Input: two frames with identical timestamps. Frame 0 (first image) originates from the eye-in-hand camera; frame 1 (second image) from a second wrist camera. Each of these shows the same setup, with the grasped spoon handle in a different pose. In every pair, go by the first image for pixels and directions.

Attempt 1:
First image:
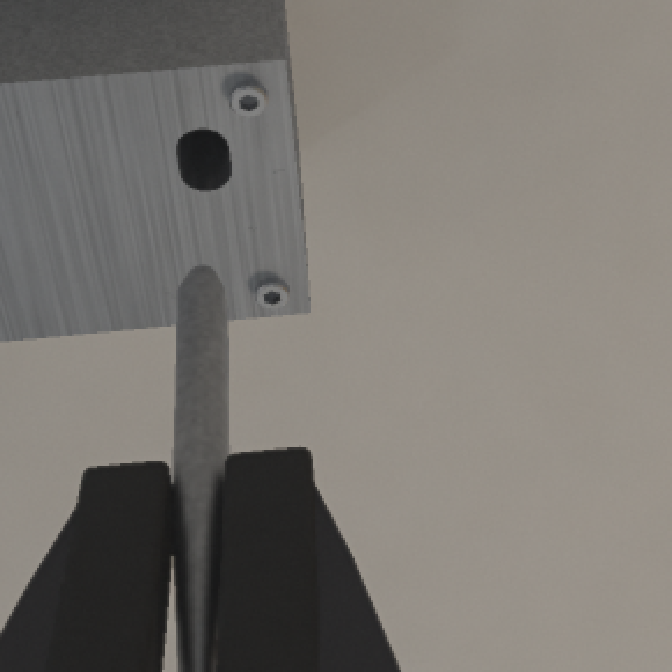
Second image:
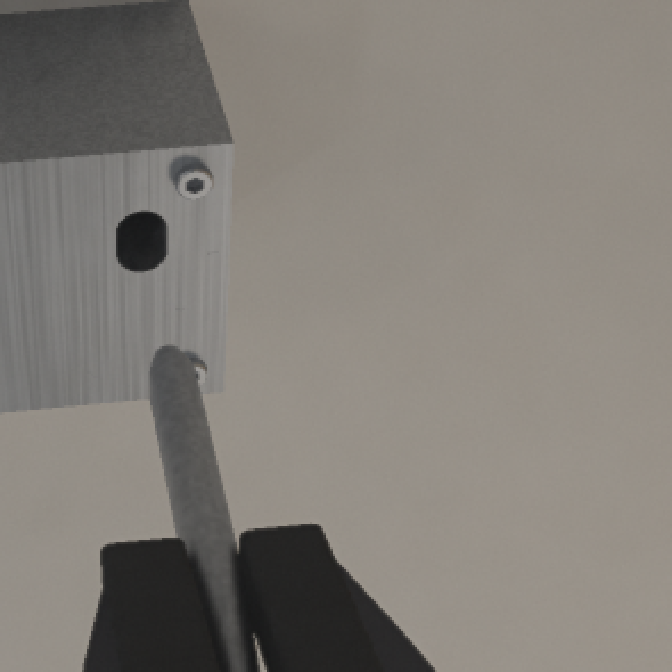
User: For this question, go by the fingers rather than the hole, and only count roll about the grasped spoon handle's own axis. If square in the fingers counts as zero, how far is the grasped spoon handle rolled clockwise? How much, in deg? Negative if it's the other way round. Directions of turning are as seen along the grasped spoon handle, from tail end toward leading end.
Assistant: 0.0

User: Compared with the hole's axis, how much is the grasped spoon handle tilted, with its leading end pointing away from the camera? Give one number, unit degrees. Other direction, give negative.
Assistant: 0.0

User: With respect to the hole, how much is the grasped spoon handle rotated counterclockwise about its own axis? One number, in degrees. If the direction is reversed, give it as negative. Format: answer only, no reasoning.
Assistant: 0.0

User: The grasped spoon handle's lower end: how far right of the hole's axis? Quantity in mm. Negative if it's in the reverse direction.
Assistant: 0.0
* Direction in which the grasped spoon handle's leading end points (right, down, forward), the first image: [-0.09, -0.61, 0.79]

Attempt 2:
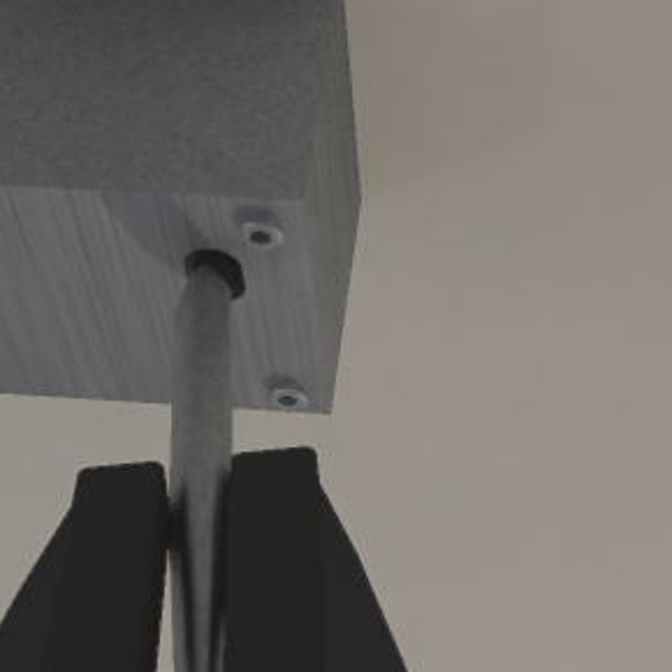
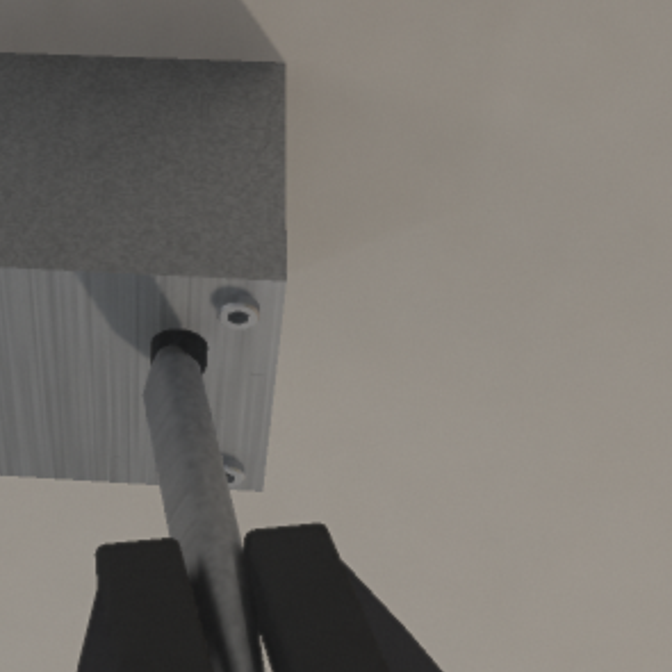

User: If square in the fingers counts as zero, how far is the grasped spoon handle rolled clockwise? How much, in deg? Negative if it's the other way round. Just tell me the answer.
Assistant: 23.0

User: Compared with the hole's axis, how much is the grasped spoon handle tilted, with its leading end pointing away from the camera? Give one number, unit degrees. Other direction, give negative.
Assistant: 12.3

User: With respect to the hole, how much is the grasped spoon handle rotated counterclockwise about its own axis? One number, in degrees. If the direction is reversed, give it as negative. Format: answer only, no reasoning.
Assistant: -23.0

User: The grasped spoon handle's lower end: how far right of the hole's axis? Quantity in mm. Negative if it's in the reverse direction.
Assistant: -1.3
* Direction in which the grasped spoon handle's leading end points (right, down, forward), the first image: [-0.09, -0.61, 0.79]

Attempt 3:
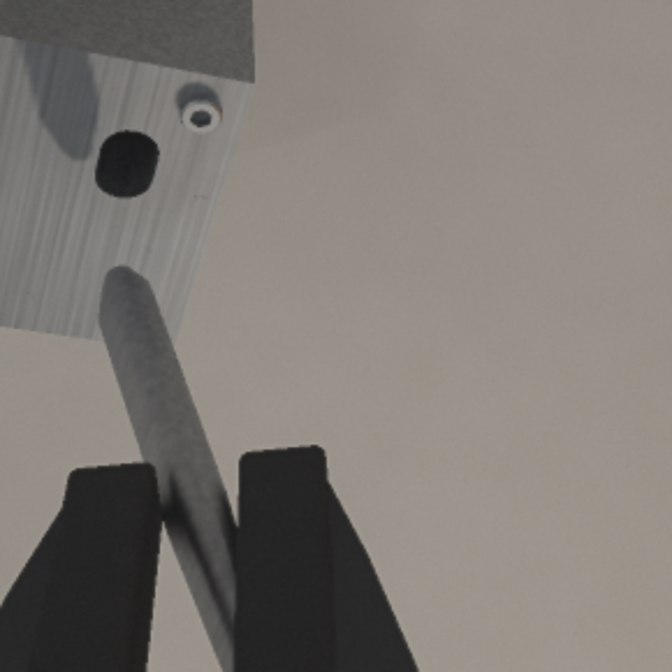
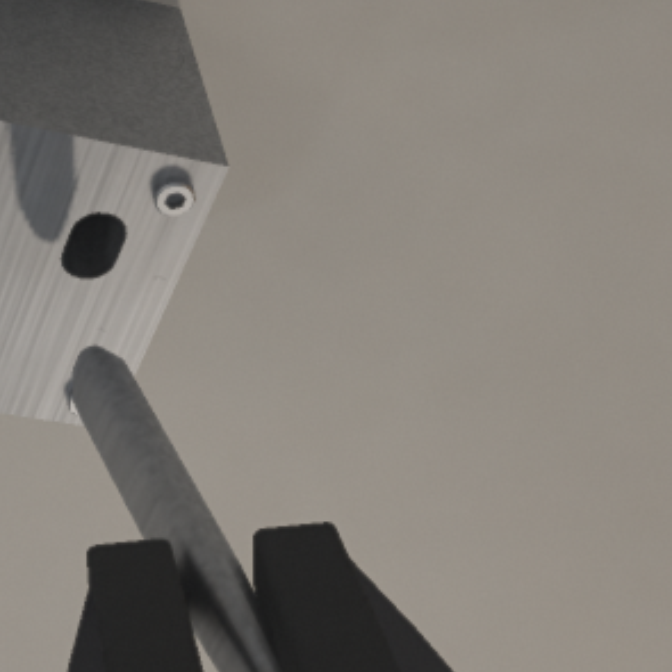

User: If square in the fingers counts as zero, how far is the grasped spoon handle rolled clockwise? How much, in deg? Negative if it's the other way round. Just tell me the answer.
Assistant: 19.7

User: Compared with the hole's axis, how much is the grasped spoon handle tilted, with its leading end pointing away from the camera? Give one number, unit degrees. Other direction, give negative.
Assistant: -1.2

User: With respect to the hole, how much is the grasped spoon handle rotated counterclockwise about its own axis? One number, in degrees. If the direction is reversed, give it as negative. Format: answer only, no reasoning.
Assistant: 0.3

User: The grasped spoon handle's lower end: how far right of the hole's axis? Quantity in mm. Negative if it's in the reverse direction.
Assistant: -0.2
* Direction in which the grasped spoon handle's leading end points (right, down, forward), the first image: [-0.36, -0.62, 0.70]

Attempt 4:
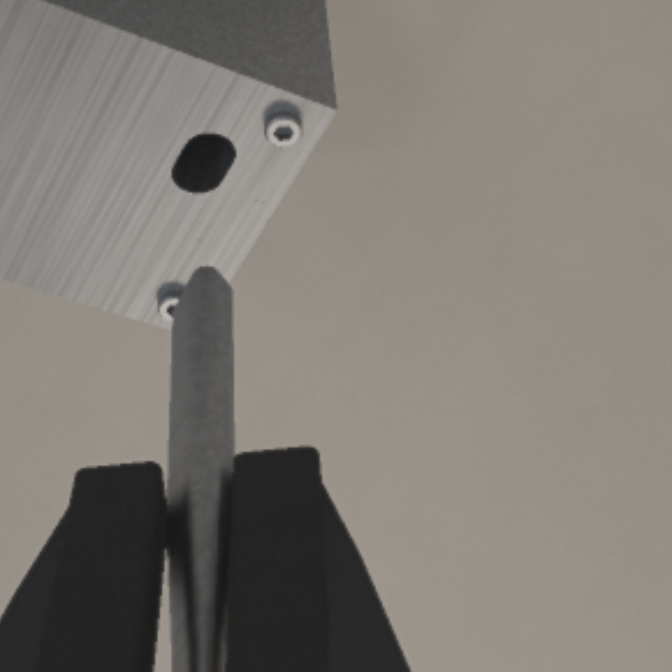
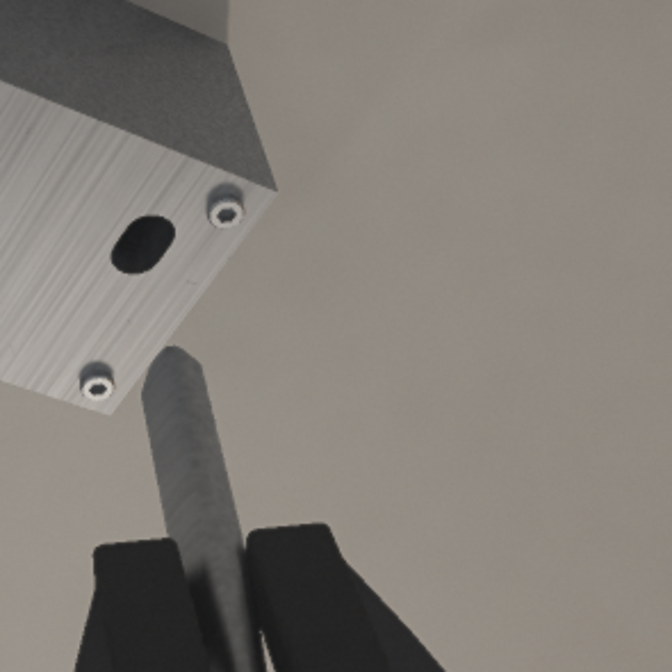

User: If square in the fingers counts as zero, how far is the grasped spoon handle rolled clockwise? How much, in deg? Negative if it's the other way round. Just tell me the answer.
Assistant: 30.8

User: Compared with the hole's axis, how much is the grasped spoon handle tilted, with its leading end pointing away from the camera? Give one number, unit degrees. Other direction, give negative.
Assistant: 0.0

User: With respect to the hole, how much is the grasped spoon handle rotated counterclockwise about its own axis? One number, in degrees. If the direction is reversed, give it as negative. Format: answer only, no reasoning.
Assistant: 0.0

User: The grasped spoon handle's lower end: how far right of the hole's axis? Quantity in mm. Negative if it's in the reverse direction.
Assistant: 0.0
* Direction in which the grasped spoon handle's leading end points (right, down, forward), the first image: [-0.09, -0.61, 0.79]

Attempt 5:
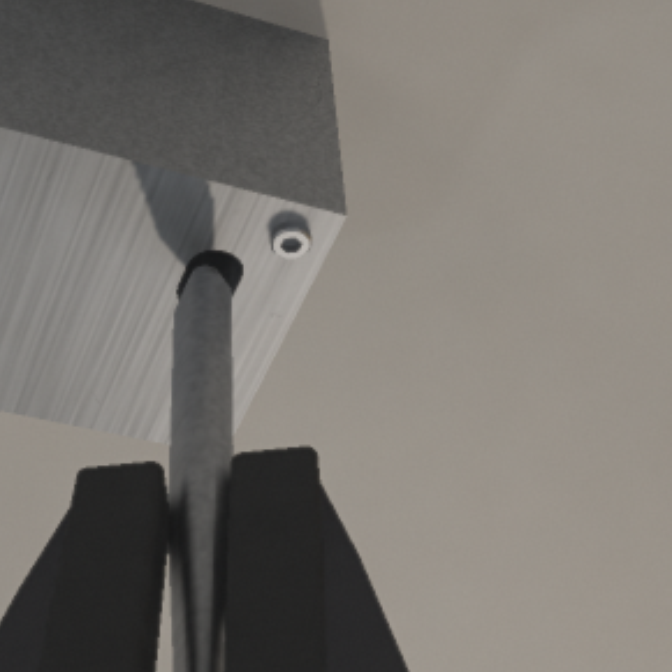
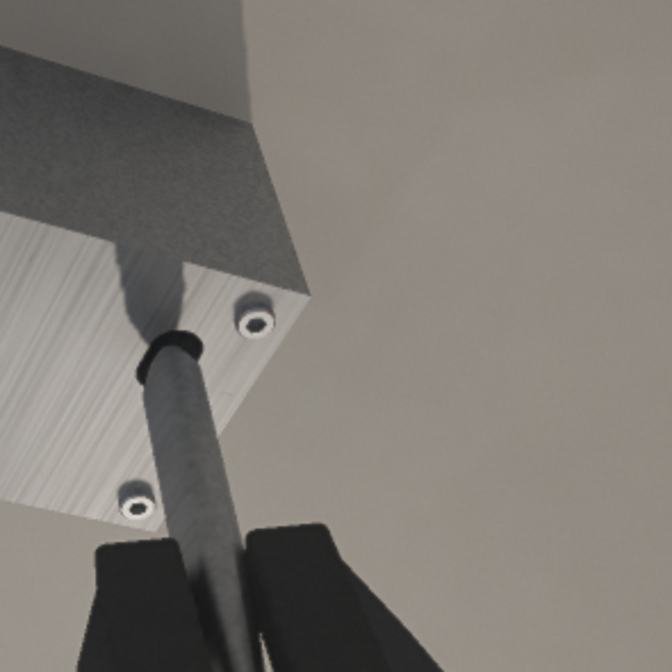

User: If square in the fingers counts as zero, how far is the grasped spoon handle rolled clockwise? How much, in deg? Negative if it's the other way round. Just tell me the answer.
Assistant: 25.2

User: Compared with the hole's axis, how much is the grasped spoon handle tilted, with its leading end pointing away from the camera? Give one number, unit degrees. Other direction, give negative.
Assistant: 0.0

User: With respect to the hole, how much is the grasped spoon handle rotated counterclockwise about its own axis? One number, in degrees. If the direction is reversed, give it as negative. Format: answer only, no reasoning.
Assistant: -0.1

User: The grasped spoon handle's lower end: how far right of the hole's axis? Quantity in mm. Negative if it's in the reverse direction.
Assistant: -0.9
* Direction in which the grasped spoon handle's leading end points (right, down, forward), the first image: [-0.09, -0.61, 0.79]
